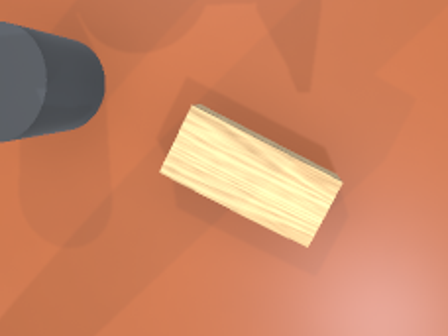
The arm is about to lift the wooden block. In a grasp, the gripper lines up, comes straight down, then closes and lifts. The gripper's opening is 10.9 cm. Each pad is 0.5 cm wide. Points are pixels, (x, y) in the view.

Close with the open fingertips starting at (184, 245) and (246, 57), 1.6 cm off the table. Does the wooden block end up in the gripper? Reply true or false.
true
